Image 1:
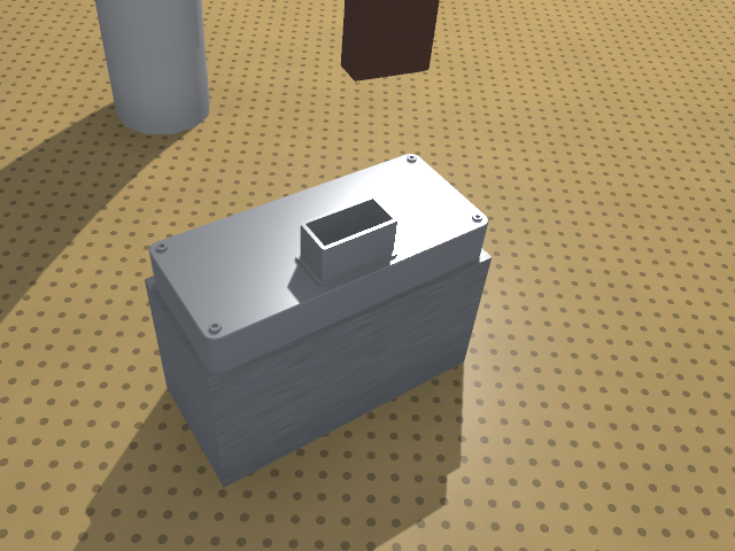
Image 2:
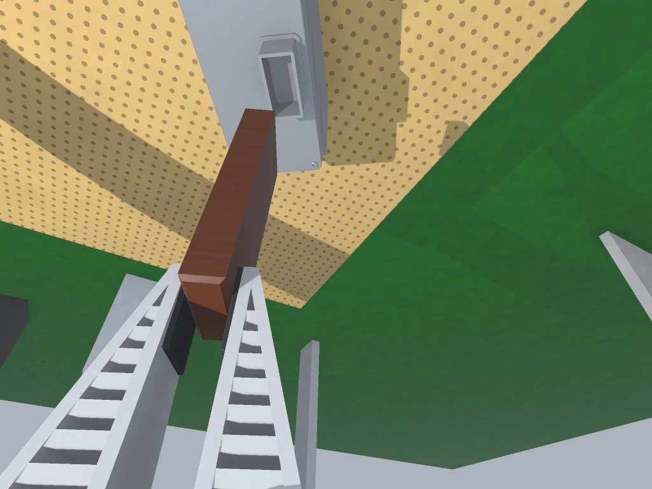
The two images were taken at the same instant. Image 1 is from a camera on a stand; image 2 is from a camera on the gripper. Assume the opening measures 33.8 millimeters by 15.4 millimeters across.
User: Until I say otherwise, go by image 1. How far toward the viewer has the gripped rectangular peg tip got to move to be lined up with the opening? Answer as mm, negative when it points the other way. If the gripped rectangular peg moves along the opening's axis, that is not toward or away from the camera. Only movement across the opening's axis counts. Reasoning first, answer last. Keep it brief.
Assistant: Image 1: leading end at (384, 70), opening at (349, 221)
Image 2: leading end at (263, 141), opening at (281, 88)
Let g be the gap along the axis, d the offset away from image 1's camera, and s the offset to the right in image 1
s ≈ 8.5 mm
In image 1 it looks 54.5 mm out along the axis: 0.75 g + 0.66 d - 0.01 s = 54.5
In image 2 it looks -3.4 mm across the axis (right is positive): -0.96 d + 0.27 s = -3.4
Solving: g = 67.6 mm, d = 5.9 mm
Answer: 5.9
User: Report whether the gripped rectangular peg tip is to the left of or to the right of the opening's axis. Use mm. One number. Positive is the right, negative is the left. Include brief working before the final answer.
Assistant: Leading end at (384, 70), opening at (349, 221)
Gap along the axis ≈ 67.3 mm
Pushed straight in, it lands at (370, 214)
Its miss has a component of 20.4 px to the right
Scale that way ≈ 2.39 px/mm
Offset = 20.4 / 2.39 = 8.5 mm
Answer: 8.5
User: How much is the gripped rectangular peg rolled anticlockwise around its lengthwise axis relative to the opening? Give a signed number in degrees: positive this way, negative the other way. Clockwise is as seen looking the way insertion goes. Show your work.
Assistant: Across its leading end, its midline runs from (349, 75) to (418, 65)
Matched to the opening, that would run from (352, 78) to (415, 63)
So it's rolled about 9° clockwise
Answer: -9
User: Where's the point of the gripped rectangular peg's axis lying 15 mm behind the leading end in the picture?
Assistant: (389, 30)
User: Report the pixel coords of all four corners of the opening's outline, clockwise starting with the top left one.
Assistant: (305, 223), (372, 198), (393, 219), (324, 246)
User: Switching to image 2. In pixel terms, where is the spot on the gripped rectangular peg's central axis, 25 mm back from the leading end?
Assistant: (251, 178)
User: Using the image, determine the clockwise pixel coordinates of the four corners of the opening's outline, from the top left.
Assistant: (261, 58), (290, 55), (300, 115), (274, 117)
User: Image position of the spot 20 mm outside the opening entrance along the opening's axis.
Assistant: (278, 106)
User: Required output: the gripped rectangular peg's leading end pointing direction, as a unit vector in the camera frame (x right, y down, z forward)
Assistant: [0.05, -0.73, 0.69]
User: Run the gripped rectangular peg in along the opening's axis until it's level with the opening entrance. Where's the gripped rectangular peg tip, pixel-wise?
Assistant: (278, 69)
